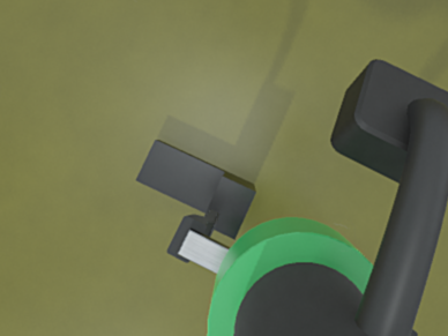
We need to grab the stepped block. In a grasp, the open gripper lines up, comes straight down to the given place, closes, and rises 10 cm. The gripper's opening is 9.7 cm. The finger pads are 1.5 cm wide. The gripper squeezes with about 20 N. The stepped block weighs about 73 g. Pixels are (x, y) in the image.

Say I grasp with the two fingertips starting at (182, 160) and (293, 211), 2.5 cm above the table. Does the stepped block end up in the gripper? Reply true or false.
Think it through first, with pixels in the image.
Way in: clear.
The fingers overlap it by 2.1 cm from their tips.
Width at the pads: 2.7 cm
Once gripped, the pads press on it head-on.
Weight: about 73 g
Center of mass: (209, 191), 2.4 cm horizontally from the middle of where it's gripped
The pads can hold that.
Answer: true
